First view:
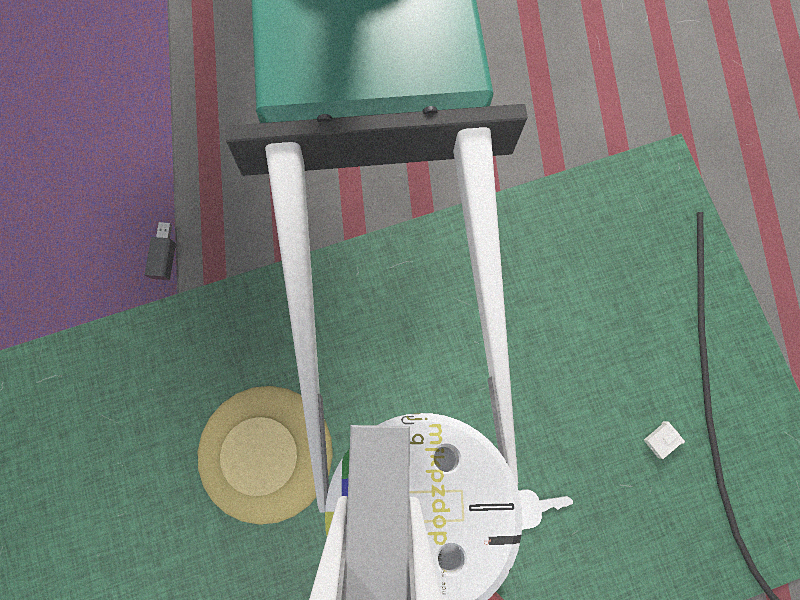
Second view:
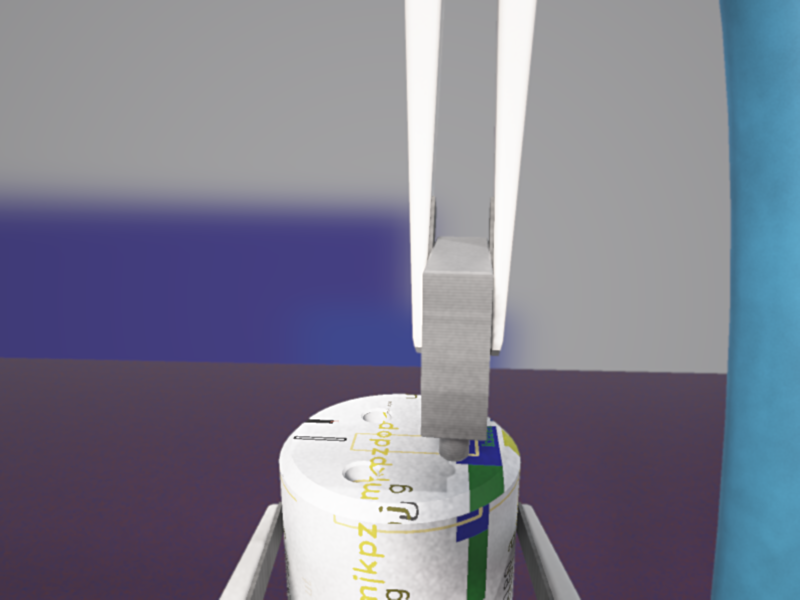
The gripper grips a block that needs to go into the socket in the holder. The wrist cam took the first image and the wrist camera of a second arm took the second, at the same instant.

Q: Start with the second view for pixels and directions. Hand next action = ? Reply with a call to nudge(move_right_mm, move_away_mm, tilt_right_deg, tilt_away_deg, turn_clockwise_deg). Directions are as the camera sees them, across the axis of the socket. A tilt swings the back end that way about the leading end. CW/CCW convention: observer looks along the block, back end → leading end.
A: nudge(-18.0, -0.9, 0, 0, -2)
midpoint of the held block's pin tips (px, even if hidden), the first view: (378, 518)
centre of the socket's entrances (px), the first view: (449, 507)
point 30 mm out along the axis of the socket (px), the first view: (466, 514)
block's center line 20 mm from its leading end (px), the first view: (378, 525)
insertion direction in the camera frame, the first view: [-0.03, 0.30, 0.95]
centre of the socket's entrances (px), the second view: (370, 440)
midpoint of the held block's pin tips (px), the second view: (455, 426)
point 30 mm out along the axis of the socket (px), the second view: (368, 304)
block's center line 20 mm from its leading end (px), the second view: (458, 335)
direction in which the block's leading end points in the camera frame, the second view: [0.00, 0.97, 0.26]
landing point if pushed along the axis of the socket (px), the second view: (455, 439)
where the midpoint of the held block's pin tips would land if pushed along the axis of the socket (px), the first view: (378, 518)
